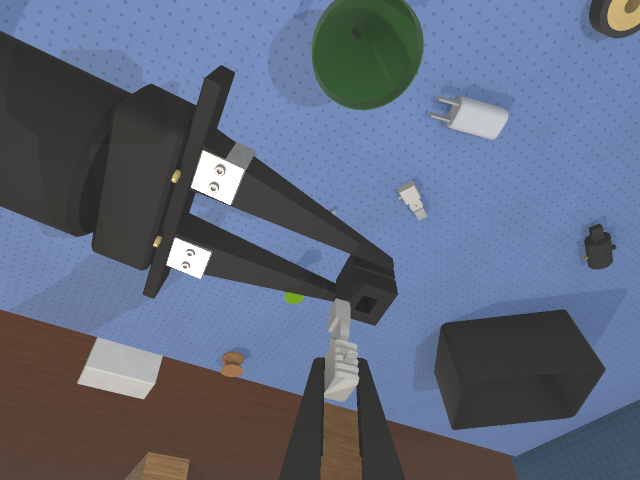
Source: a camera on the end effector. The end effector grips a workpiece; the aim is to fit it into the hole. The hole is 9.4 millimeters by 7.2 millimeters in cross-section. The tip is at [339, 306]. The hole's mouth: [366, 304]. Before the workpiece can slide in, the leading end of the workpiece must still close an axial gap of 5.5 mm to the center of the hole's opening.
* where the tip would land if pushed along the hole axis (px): [339, 297]
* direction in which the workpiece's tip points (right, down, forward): [0.04, -0.62, 0.79]

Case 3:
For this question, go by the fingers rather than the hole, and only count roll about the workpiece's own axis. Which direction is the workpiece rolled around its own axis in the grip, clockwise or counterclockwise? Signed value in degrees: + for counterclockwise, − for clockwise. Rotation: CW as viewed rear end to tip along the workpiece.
-22

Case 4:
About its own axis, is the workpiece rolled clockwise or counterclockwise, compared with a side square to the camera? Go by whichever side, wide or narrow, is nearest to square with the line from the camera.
clockwise
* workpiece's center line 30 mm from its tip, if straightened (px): [339, 368]

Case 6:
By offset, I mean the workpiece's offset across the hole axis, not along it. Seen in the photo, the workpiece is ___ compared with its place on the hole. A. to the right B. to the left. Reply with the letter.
B

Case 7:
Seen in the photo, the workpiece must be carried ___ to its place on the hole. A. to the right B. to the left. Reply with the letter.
A

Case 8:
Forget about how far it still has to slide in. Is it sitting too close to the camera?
Yes

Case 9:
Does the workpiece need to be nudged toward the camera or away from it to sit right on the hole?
Away from it
